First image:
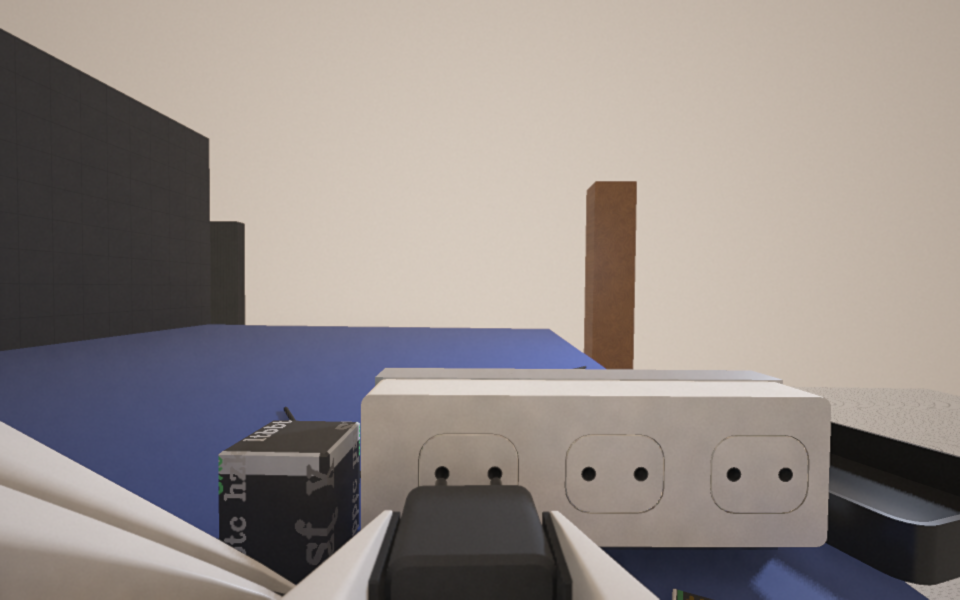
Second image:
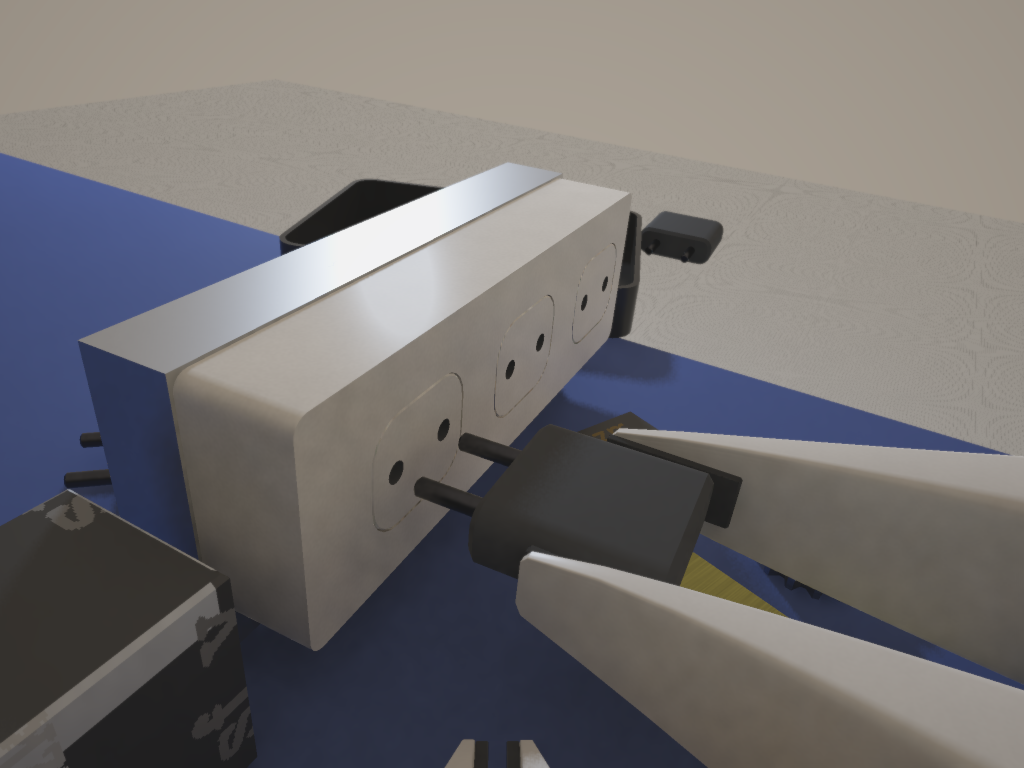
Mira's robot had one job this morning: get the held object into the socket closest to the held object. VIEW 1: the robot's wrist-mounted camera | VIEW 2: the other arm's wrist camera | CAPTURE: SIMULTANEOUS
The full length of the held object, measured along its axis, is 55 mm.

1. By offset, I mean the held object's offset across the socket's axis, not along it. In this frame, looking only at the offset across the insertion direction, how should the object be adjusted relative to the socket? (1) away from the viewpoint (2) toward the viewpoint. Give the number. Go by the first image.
2
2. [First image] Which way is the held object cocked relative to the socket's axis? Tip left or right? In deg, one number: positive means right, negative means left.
-1.5
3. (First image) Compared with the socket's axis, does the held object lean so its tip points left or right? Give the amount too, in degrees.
Left, 1.5 deg
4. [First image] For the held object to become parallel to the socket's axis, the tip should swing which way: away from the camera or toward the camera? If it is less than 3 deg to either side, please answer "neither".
neither
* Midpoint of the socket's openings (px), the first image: (468,473)
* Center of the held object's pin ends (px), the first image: (468,483)
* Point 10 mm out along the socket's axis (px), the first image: (468,486)
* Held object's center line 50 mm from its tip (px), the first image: (471,576)
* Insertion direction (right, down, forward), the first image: [-0.01, -0.03, 1.00]
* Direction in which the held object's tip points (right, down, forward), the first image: [-0.04, -0.03, 1.00]
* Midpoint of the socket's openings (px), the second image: (421,450)
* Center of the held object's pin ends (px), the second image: (440,462)
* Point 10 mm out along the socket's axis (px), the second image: (460,465)
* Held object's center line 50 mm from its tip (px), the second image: (664,540)
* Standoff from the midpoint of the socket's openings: 5.0 mm
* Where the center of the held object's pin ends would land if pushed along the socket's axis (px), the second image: (421,454)
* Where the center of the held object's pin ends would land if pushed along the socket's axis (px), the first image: (468,477)
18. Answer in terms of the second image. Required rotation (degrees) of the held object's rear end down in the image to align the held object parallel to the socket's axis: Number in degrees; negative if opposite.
1.0
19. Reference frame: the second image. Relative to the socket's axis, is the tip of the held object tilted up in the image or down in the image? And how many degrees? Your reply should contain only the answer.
Down, 1.0 deg
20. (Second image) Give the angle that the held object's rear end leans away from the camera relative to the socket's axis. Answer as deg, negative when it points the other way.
1.1
